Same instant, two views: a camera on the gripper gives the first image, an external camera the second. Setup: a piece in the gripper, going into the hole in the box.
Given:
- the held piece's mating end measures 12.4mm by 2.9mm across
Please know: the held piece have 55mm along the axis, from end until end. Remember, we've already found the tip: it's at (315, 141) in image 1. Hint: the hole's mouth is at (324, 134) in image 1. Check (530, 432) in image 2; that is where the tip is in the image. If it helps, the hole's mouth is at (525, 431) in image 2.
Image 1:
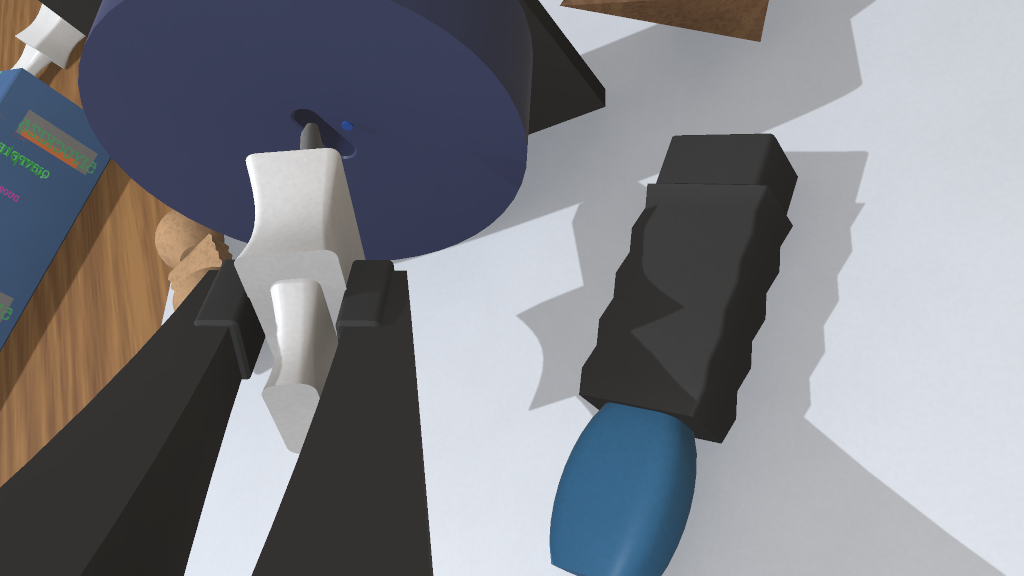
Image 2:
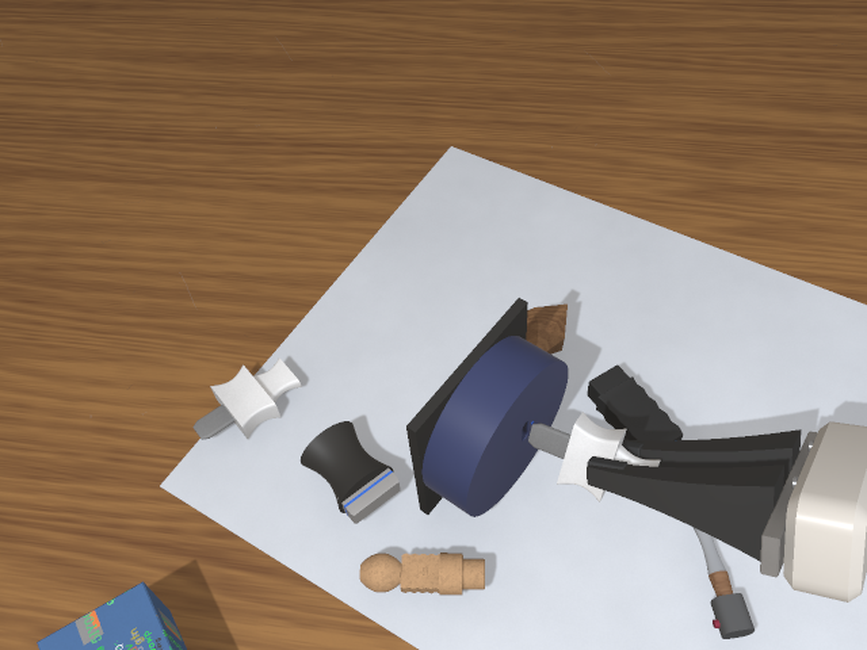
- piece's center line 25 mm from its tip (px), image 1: (310, 252)
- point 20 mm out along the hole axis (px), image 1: (305, 227)
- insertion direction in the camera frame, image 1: [0.06, -0.86, 0.51]
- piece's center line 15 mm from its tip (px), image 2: (562, 445)
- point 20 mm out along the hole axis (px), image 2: (563, 454)
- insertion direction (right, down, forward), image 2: [-0.79, -0.46, 0.40]
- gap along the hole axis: 2.8 mm
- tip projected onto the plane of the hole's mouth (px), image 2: (525, 429)
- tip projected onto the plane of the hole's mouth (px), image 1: (318, 129)

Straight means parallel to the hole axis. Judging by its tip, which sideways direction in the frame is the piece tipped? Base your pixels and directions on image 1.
Left

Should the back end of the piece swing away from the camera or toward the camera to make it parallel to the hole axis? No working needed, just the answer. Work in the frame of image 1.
away

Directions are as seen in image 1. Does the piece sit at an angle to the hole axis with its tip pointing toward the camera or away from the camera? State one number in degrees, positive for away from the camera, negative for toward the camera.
8

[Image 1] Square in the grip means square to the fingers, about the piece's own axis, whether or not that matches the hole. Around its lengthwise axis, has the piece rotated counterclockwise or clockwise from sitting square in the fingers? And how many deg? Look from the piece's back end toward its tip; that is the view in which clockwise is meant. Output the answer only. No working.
0°

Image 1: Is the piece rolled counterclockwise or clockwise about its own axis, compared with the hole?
clockwise

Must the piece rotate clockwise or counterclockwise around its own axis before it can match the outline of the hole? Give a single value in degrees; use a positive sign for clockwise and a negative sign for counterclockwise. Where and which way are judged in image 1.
-31

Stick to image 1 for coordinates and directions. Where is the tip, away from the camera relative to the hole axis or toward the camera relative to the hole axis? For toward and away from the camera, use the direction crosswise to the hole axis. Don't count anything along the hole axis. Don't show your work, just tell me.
toward

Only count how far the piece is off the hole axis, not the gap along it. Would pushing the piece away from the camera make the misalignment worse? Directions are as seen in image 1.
No

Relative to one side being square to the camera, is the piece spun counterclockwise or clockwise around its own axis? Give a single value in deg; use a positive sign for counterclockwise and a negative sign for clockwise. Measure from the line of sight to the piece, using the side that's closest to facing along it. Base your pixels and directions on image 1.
13

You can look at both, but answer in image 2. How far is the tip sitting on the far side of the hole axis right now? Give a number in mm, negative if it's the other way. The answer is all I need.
-1.4

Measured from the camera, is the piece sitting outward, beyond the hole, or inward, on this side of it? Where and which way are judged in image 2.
Inward

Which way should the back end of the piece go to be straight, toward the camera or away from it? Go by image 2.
Toward the camera, by 4°.

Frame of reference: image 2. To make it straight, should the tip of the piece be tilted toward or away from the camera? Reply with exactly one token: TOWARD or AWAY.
AWAY
